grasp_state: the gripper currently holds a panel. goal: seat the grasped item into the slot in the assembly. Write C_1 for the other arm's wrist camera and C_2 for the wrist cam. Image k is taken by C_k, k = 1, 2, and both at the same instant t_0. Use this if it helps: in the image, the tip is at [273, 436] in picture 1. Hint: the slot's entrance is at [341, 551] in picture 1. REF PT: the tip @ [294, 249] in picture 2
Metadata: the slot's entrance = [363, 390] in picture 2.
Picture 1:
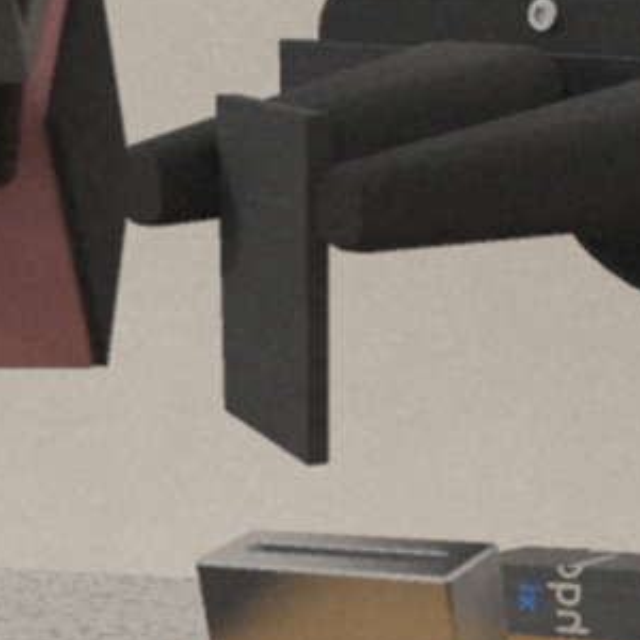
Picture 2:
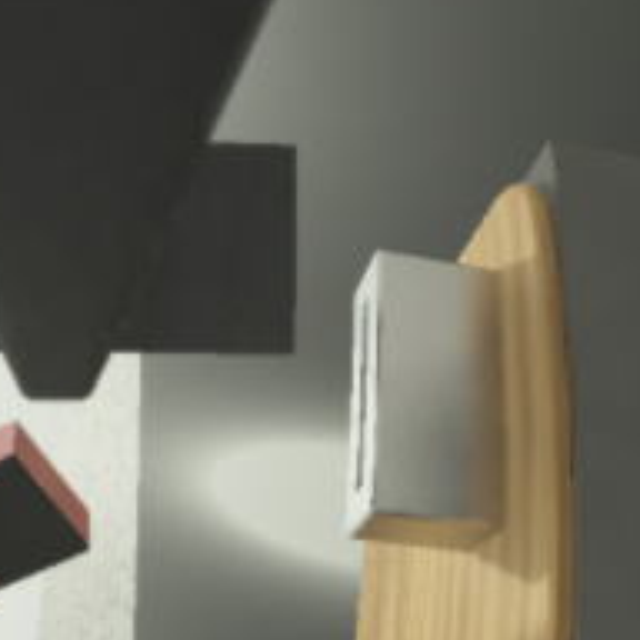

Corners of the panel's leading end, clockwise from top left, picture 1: [223, 411], [243, 408], [329, 464], [307, 467]
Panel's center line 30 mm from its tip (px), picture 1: [270, 165]
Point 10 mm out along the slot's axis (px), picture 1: [328, 462]
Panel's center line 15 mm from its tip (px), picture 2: [165, 247]
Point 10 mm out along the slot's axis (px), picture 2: [280, 378]
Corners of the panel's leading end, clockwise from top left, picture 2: [291, 147], [297, 144], [295, 354], [289, 352]
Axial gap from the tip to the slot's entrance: 10.6 mm
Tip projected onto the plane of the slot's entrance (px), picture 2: [382, 264]
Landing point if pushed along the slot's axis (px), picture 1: [287, 524]

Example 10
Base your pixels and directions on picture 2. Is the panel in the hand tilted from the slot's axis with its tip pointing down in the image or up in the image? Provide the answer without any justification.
Up

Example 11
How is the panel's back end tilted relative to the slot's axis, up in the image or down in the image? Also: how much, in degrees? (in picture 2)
Down, 7 deg

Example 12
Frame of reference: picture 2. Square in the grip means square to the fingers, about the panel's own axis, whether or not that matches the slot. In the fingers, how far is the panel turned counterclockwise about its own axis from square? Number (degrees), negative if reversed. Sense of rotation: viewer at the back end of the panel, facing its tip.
-31

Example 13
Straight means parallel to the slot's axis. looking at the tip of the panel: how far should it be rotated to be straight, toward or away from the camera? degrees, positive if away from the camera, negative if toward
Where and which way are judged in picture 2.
-6°

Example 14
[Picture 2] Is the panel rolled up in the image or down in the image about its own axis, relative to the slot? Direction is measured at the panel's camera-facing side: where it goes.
Down
